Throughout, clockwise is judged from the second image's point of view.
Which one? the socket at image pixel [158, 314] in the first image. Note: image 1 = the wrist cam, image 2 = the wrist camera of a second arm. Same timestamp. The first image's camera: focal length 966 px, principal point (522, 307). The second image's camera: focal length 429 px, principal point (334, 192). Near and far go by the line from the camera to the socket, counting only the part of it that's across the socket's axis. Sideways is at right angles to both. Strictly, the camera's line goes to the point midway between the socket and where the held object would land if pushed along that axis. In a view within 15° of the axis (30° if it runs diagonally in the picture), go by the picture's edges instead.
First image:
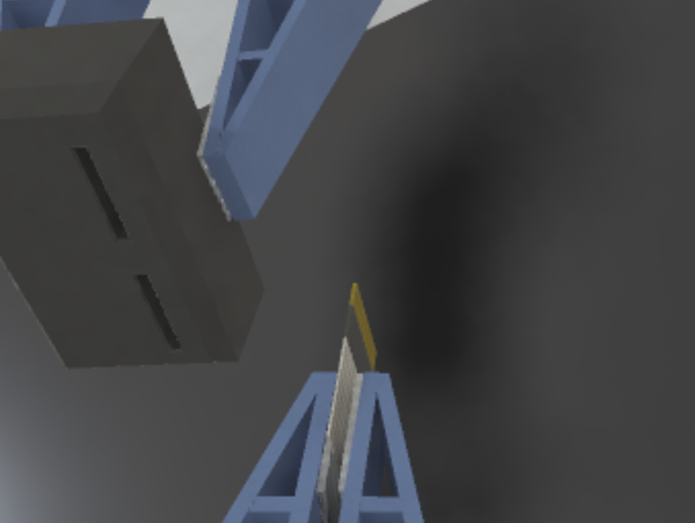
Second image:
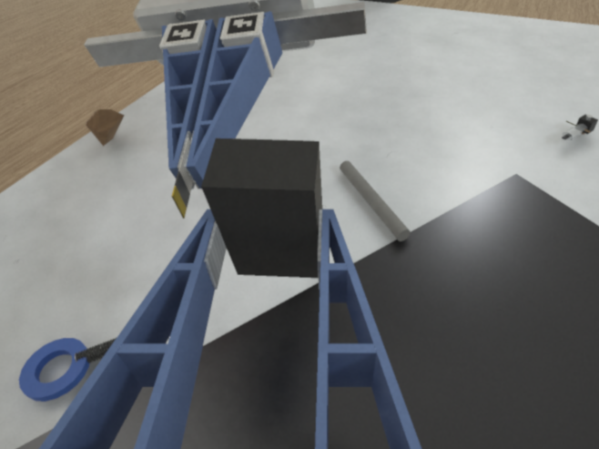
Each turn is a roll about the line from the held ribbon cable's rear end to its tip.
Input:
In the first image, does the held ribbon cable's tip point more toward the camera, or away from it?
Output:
Away
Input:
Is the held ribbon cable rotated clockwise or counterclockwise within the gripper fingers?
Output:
Clockwise
